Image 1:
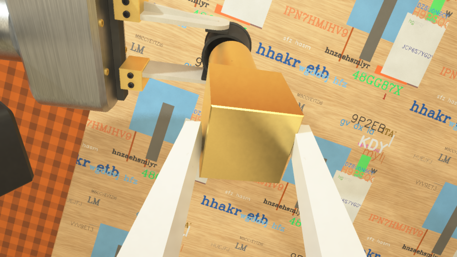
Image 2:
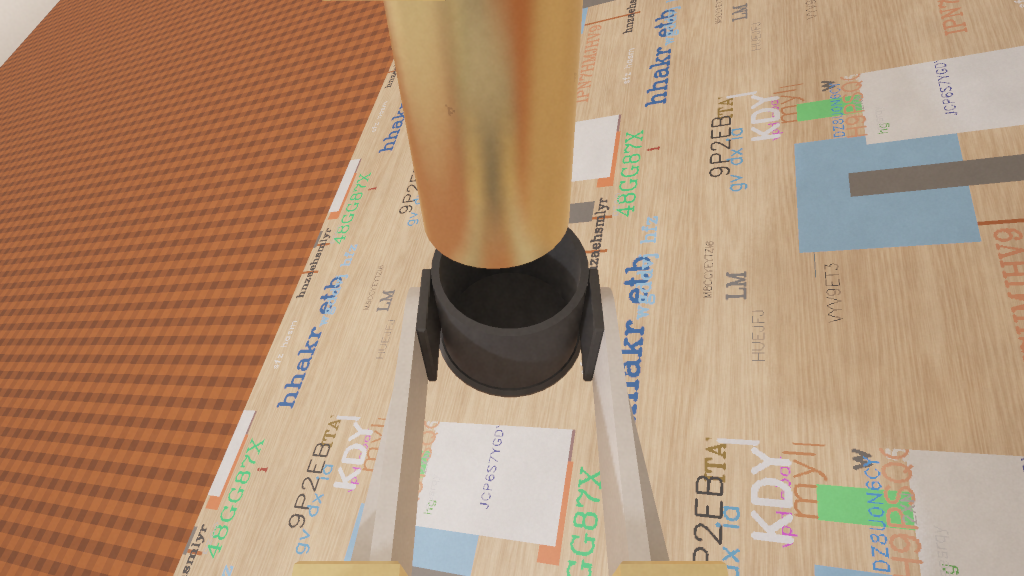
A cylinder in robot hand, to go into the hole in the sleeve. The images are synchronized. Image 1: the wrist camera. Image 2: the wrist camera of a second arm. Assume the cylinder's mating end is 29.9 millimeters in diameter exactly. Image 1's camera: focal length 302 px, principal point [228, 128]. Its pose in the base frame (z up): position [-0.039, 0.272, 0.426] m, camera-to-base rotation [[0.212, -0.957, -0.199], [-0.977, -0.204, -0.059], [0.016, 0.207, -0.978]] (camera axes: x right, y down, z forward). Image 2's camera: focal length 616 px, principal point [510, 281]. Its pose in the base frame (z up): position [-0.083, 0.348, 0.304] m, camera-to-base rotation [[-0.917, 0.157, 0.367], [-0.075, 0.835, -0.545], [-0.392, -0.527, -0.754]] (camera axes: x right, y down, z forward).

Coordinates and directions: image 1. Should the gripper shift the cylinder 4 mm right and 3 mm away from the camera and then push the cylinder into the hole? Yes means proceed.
No. That move goes the wrong way. Swing the cylinder's tail end 8° left, pivoting on its tip. Move the cylinder 4 mm left and 3 mm away from the camera. Then guide it straight in.
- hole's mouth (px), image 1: [225, 58]
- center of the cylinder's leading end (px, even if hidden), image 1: [230, 61]
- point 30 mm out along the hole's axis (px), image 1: [221, 76]
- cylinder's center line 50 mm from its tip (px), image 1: [237, 96]
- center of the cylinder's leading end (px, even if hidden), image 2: [496, 220]
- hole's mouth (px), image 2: [509, 266]
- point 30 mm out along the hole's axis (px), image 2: [509, 170]
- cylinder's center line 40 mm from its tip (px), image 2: [485, 34]
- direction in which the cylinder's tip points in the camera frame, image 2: [0.03, 0.66, 0.75]
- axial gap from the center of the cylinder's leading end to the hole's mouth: 11 mm
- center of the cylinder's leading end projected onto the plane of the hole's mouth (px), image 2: [497, 251]
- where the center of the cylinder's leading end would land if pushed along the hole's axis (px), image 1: [231, 56]

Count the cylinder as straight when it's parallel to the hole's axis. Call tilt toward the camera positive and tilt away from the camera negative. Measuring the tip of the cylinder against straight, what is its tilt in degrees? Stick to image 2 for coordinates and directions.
+8°
